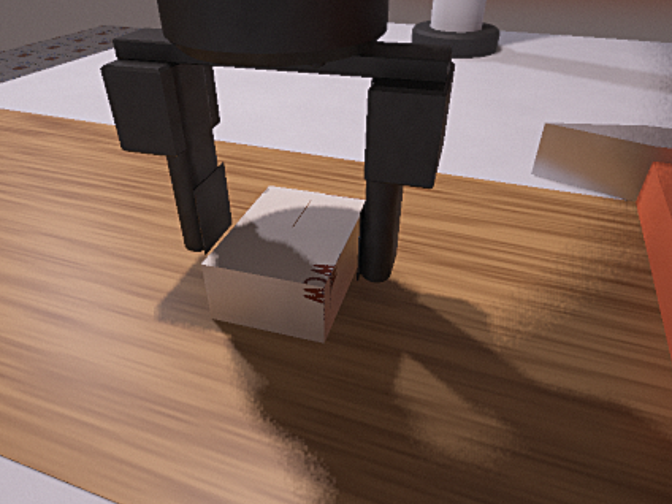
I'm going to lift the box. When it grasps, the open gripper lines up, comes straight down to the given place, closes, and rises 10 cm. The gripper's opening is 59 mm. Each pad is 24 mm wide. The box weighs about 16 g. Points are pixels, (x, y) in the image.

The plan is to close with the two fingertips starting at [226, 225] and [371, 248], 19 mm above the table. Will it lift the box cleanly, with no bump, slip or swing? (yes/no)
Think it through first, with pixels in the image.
Way in: clear.
The fingers overlap it by 5 mm from their tips.
Width at the pads: 43 mm
Once gripped, the pads press on it head-on.
Weight: about 16 g
Center of mass: [293, 255], 3 mm horizontally from the middle of where it's gripped
The pads can hold that.
Answer: yes
